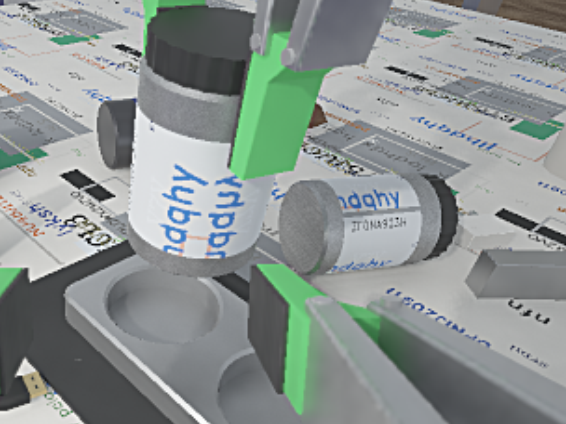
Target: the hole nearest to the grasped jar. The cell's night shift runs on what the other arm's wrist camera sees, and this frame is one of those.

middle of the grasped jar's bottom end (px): [190, 238]
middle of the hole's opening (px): [163, 300]
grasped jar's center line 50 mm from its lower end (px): [207, 143]
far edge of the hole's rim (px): [168, 266]
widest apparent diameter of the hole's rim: 113 px
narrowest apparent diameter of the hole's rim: 74 px
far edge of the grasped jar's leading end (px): [193, 205]
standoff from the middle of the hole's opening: 55.1 mm
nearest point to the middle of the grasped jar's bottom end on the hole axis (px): [173, 219]
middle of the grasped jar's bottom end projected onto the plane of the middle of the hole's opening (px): [178, 320]
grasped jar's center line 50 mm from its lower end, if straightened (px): [204, 140]
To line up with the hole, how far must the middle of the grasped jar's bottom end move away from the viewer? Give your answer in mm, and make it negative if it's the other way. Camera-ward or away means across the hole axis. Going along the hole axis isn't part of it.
15.1
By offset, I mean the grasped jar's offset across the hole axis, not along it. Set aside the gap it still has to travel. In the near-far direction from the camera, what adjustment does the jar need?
Move it farther from the camera.
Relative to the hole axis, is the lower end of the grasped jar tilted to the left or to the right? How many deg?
left, 1°
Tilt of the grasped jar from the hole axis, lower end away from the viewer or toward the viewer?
away
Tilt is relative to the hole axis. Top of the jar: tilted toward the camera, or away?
Toward
